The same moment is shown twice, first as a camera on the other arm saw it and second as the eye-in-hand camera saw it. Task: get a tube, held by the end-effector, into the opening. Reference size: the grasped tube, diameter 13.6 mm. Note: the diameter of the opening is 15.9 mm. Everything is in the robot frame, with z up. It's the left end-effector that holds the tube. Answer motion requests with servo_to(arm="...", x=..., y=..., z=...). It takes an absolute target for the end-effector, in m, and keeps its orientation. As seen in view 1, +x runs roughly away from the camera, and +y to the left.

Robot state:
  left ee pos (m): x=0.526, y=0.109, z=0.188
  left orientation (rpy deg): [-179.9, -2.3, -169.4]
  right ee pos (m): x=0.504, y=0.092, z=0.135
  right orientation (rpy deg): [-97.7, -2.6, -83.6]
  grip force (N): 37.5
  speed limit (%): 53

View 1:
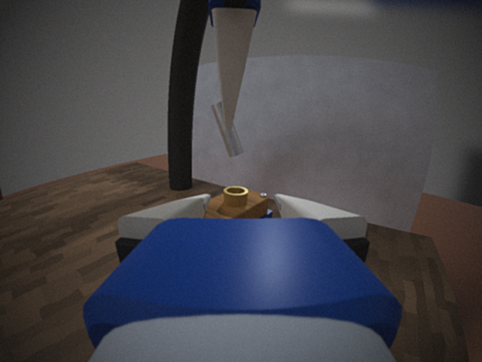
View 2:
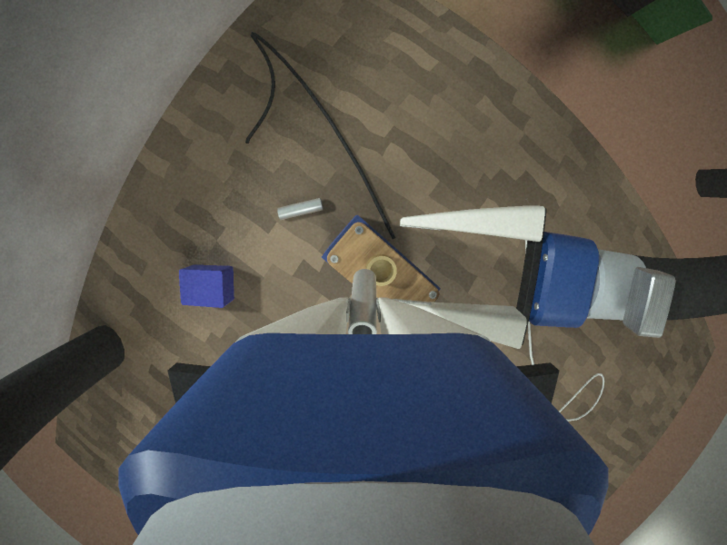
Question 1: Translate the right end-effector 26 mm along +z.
servo_to(arm="right", x=0.504, y=0.092, z=0.161)
